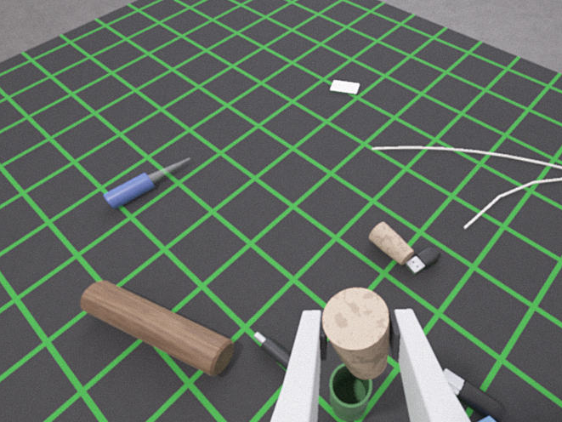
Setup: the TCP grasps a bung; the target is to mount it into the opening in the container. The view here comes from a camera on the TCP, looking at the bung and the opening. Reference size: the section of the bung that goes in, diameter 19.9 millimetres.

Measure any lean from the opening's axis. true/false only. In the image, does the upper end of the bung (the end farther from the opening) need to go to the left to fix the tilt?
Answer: false
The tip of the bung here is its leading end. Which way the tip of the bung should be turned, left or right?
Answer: It should be turned to the left.
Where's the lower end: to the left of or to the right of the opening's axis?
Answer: right
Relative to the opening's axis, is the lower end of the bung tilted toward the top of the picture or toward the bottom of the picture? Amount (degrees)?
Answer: 7° down
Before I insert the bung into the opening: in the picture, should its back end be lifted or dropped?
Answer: Dropped
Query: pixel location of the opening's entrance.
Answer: (350, 384)
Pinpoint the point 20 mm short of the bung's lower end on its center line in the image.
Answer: (361, 339)
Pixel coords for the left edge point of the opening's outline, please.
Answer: (332, 384)
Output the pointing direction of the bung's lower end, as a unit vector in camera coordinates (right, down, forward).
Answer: [0.16, 0.60, 0.79]
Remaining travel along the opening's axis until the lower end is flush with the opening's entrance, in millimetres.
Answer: Hard to tell when looking along the axis: roughly 45 to 66 mm. A look from the side would settle it.
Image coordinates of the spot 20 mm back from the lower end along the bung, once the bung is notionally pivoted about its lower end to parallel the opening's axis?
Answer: (369, 345)
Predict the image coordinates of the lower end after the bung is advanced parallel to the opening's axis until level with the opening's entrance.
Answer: (360, 381)
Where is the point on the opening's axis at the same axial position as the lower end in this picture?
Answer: (353, 360)
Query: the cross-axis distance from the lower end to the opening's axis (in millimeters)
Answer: 5.4
